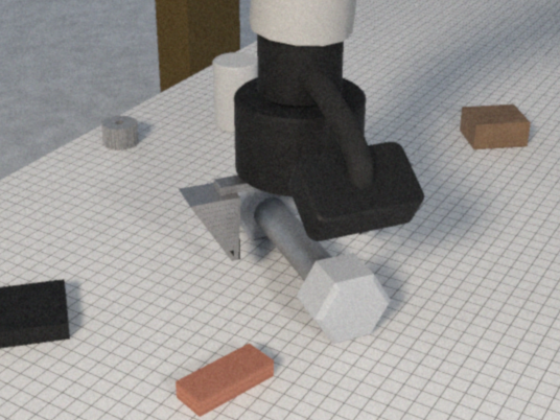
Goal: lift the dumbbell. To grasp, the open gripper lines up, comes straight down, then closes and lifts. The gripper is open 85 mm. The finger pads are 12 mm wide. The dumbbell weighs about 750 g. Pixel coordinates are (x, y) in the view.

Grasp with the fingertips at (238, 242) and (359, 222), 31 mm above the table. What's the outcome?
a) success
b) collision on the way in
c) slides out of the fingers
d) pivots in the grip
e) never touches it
c
